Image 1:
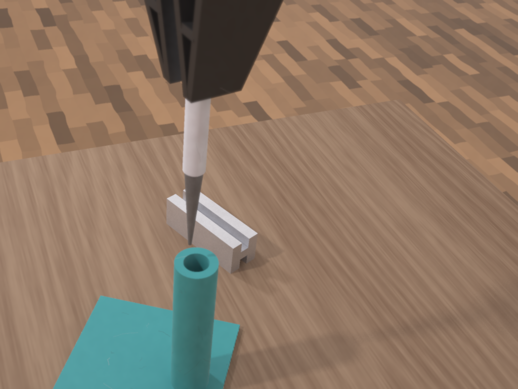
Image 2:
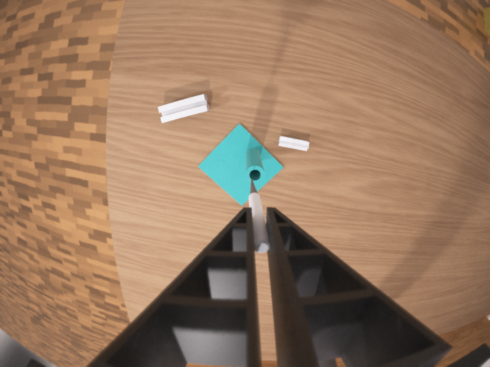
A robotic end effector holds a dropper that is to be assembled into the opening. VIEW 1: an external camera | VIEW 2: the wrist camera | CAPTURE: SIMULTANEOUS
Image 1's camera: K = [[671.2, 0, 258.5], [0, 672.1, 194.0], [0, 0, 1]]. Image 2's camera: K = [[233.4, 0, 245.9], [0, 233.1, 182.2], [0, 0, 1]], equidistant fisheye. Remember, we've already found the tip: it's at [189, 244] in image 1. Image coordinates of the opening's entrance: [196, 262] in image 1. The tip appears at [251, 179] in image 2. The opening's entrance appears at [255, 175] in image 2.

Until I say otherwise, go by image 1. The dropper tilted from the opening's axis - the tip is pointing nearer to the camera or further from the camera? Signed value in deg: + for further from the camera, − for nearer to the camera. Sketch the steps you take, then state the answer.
If it were straight, the dropper would be seen about 47° from end-on
It's seen about 45° from end-on
Its back end leans 47 - 45 = 2° nearer to the camera, so its tip points further from the camera
Final answer: +2

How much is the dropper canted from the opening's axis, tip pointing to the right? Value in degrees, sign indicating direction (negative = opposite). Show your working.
Tip at [189, 244]
50 mm back along its center line: [196, 126]
If it were straight, that would be at [195, 122]
The difference has a component of 1.1 px to the right
At about 3.31 px/mm, that's 1.1 / 3.31 = 0.3 mm
Its back end leans asin(0.3 / 50) = 0° that way
Final answer: 0

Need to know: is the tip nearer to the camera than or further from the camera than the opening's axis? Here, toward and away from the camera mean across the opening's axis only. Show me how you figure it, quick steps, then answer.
Image 1: tip at [189, 244], opening at [196, 262]
Image 2: tip at [251, 179], opening at [255, 175]
Let g be the gap along the axis, d the offset away from image 1's camera, and s the offset to the right in image 1
s ≈ -2.7 mm
In image 1 it looks 6.3 mm out along the axis: 0.72 g + 0.7 d + 0.01 s = 6.3
In image 2 it looks 3.3 mm out along the axis: 0.32 g - 0.59 d - 0.74 s = 3.3
Solving: g = 7.2 mm, d = 1.7 mm
Final answer: Further
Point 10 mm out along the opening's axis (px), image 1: [197, 241]
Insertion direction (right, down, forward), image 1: [-0.10, 0.78, 0.62]
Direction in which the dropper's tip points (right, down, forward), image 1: [-0.11, 0.76, 0.64]
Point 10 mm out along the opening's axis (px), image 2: [255, 179]
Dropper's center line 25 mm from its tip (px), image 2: [253, 192]
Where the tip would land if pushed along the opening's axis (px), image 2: [251, 176]
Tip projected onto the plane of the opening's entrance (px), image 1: [189, 258]
